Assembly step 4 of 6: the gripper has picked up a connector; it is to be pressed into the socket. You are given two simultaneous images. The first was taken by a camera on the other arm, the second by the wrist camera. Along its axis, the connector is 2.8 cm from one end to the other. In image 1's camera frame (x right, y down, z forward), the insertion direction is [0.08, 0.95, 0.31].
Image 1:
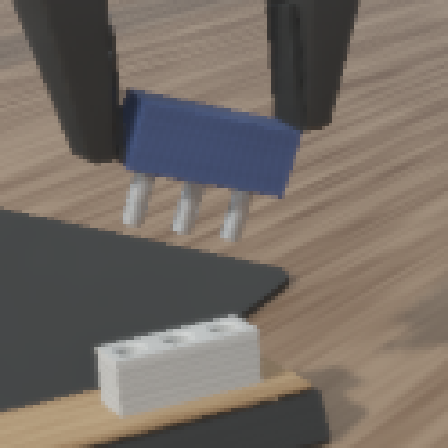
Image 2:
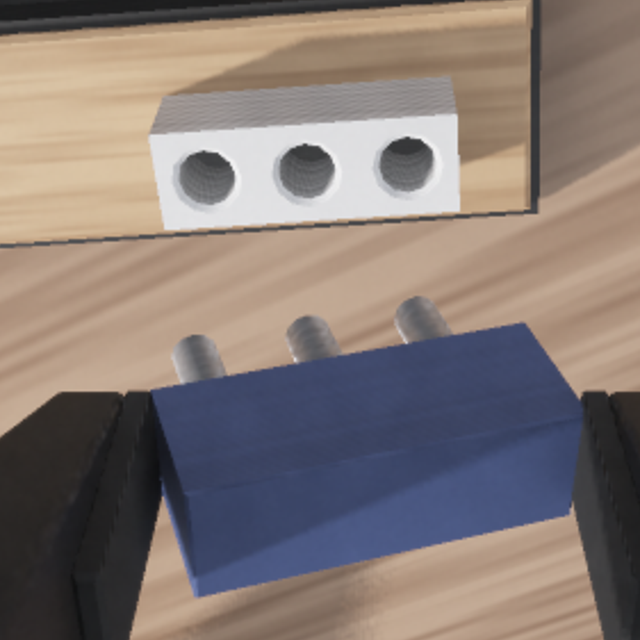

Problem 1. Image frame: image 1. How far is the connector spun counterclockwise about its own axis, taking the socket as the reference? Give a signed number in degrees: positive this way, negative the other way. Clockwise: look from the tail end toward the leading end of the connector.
-4
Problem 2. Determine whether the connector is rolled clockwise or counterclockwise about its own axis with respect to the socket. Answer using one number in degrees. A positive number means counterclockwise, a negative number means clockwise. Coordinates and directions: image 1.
-4
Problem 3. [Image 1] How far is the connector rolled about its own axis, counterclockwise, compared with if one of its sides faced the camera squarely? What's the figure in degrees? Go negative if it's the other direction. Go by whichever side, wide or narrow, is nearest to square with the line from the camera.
+25
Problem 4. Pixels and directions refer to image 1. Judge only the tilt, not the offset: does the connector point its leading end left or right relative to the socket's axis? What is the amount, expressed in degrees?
19° left
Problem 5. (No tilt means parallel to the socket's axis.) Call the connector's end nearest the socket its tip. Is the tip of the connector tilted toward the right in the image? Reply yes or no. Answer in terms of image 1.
no
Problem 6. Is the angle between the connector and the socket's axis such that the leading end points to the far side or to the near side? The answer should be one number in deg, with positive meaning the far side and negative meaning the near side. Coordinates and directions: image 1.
0
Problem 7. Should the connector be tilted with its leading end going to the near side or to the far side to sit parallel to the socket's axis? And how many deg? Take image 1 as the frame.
0°
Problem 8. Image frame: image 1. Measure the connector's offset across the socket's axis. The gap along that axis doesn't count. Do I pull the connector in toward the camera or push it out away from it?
Push it out away from the camera, 6.0 mm.
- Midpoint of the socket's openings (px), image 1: [177, 338]
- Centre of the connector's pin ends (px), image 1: [182, 230]
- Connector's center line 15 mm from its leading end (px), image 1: [199, 166]
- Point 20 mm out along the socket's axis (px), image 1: [170, 255]
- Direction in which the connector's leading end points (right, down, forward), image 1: [-0.26, 0.92, 0.30]
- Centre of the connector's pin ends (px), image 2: [307, 333]
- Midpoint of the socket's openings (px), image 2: [307, 173]
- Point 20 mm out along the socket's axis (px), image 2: [300, 246]
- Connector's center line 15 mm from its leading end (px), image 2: [350, 421]
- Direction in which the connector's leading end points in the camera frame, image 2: [-0.31, -0.64, 0.70]
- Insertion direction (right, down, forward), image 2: [0.00, -0.58, 0.81]
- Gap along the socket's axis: 27.0 mm
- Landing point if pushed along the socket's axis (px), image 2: [315, 226]
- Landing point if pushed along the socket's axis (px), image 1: [191, 345]
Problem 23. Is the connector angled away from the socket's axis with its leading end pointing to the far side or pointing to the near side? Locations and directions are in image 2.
Near side
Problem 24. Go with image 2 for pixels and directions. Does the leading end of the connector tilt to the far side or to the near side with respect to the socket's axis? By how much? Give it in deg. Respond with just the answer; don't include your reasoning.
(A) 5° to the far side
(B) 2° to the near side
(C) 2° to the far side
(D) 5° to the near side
D
